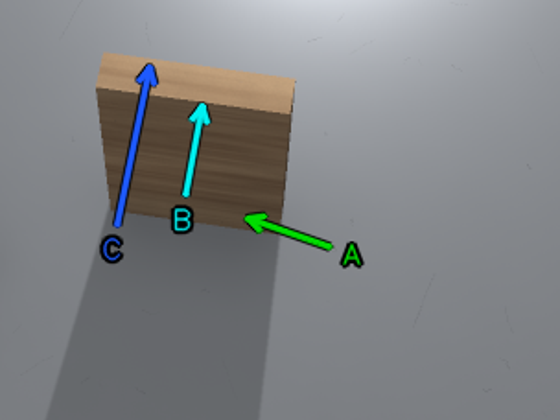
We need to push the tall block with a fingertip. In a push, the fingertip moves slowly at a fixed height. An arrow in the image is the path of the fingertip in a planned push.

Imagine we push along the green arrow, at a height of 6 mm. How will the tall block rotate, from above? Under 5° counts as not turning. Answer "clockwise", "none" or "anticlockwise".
none

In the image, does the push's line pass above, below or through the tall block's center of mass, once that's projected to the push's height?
Through it

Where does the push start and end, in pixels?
From (329, 246) to (248, 218)
